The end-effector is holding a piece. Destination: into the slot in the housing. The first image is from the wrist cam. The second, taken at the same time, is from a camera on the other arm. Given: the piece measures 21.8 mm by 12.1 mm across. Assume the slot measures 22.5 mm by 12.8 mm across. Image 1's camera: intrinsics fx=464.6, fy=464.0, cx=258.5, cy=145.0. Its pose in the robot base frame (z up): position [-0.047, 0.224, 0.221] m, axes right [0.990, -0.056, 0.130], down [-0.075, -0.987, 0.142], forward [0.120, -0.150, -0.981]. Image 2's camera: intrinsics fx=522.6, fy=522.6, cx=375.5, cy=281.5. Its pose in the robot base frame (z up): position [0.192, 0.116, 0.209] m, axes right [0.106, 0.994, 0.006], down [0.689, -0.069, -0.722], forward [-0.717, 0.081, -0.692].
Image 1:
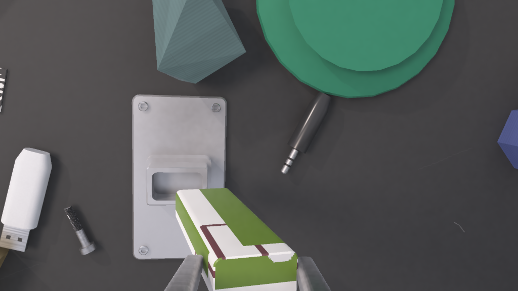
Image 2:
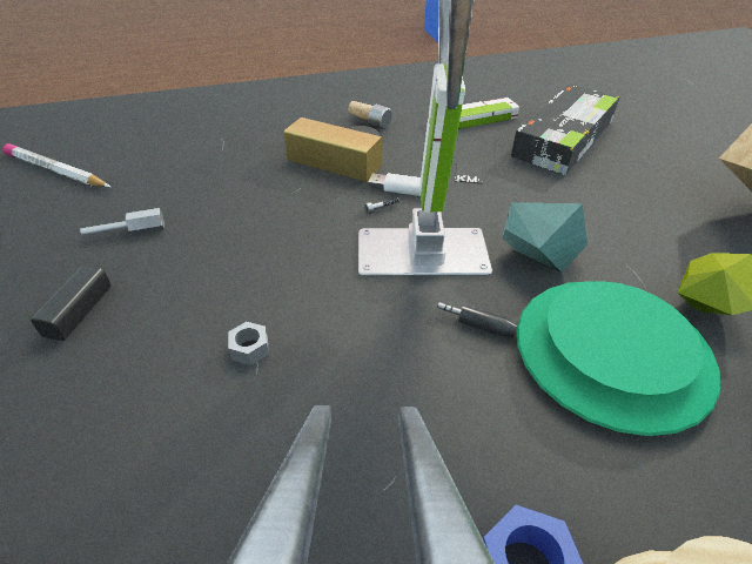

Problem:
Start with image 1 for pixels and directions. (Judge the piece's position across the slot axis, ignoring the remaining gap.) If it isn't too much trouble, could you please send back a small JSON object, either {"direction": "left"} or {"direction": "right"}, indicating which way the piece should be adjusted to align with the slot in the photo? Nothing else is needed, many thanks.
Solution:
{"direction": "left"}
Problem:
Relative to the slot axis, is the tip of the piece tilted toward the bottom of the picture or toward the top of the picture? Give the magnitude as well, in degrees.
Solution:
1° down
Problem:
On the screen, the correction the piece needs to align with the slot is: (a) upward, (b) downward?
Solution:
(a) upward
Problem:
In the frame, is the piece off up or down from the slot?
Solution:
down
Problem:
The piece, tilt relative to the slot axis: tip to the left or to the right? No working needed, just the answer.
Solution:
Left
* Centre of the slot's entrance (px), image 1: (177, 186)
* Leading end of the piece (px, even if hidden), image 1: (202, 203)
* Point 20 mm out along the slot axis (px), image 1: (175, 197)
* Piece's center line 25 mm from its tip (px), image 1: (215, 221)
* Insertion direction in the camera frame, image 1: [-0.13, -0.14, 0.98]
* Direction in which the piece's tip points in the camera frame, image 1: [-0.29, -0.13, 0.95]
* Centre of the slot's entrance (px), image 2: (428, 221)
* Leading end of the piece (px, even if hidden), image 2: (431, 198)
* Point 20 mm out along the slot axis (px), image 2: (431, 193)
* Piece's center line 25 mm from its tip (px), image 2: (436, 164)
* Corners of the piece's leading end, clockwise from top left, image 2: (419, 185), (439, 185), (443, 212), (422, 212)
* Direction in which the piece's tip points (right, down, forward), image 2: [-0.02, 0.60, 0.80]
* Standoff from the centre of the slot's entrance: 24.2 mm
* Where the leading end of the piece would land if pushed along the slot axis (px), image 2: (428, 232)
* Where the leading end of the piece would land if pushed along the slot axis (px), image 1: (202, 189)
